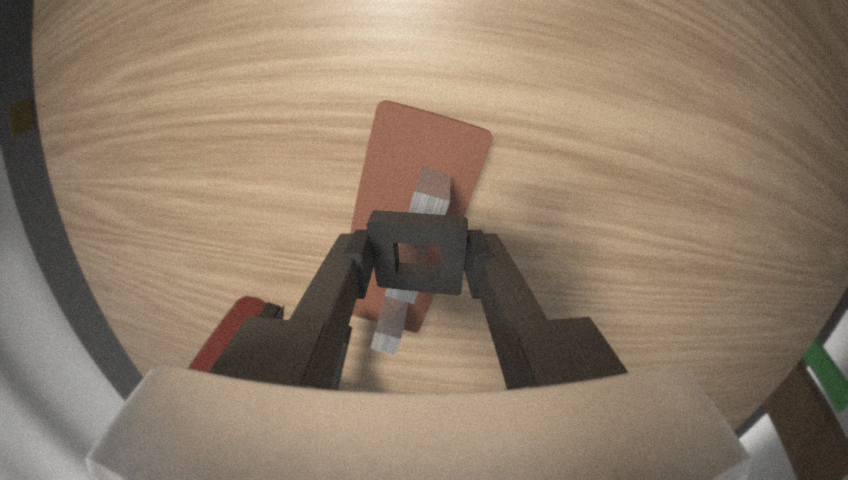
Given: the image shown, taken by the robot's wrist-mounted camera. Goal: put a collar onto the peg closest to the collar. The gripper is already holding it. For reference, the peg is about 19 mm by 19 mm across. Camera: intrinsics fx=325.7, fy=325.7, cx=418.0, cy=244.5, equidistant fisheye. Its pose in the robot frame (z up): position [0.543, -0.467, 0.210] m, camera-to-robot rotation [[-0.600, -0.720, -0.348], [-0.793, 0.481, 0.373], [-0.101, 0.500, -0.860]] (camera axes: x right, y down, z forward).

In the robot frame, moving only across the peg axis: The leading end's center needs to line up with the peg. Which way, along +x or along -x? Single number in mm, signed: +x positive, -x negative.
3
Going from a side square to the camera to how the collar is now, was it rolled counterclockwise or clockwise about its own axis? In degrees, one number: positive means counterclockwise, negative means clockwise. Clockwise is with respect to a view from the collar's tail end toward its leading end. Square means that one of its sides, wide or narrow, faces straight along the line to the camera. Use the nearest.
10
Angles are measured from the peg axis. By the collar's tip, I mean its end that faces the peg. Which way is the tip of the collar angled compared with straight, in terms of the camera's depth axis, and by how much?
Toward the camera, 13°
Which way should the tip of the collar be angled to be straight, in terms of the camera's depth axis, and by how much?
Away from the camera, 13°
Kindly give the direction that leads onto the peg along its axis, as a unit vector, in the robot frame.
[0.00, 0.00, -1.00]
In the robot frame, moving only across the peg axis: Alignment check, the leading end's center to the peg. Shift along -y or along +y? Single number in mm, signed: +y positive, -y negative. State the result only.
-3
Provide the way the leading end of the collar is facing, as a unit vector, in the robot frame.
[0.14, -0.17, -0.98]
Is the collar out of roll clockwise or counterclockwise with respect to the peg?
Counterclockwise
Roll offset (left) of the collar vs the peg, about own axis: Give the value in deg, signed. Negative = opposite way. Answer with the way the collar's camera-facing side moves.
15
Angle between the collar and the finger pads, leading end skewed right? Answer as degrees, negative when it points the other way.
9
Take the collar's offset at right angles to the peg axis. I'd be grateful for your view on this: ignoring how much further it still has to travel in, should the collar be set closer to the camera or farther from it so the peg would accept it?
closer
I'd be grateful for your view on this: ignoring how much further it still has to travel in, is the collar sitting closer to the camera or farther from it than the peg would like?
farther
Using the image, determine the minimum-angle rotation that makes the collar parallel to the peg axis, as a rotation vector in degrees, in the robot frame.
[10, 8, 0]
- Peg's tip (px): [427, 212]
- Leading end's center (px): [420, 248]
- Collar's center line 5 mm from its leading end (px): [418, 256]
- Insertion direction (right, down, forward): [0.10, -0.50, 0.86]
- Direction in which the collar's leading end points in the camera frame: [0.15, -0.67, 0.73]
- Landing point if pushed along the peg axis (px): [425, 218]
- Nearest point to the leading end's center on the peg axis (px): [421, 241]
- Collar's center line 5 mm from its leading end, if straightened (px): [418, 254]
